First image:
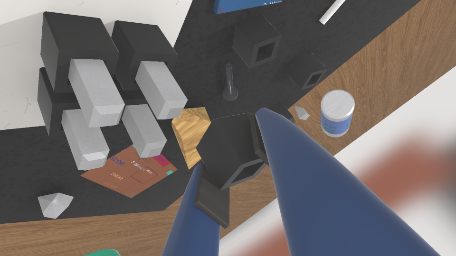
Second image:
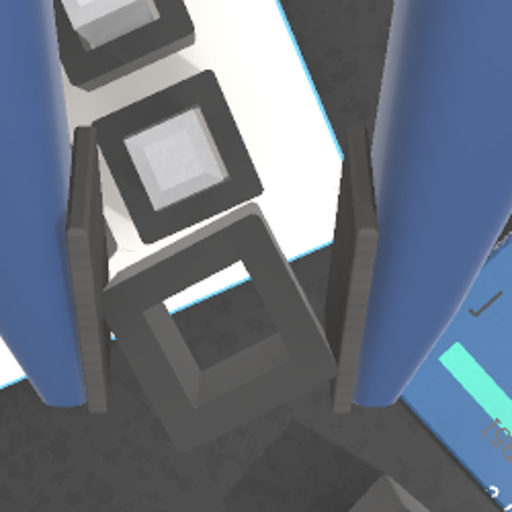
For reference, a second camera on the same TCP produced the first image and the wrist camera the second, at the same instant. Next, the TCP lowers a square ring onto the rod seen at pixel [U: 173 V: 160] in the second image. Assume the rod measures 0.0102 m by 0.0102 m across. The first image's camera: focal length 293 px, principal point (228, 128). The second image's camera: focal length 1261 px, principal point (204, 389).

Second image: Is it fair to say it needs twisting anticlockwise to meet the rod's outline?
No
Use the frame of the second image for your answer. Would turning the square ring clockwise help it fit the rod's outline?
Yes.
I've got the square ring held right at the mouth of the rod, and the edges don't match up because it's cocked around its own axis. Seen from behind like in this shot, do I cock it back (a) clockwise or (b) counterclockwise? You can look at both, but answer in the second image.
a
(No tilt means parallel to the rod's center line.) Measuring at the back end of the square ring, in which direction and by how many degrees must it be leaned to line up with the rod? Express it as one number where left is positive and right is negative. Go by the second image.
-2°
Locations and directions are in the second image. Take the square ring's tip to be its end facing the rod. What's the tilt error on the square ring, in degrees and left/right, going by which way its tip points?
2° right
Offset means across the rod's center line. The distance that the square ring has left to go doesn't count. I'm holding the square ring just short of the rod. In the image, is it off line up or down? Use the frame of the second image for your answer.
down
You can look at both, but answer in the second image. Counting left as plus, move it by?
6.2 mm
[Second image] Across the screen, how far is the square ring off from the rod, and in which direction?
6.2 mm to the right
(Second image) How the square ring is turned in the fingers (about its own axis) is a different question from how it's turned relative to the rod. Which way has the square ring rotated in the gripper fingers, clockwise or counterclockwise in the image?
Counterclockwise
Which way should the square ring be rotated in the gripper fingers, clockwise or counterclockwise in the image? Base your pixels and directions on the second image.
Clockwise
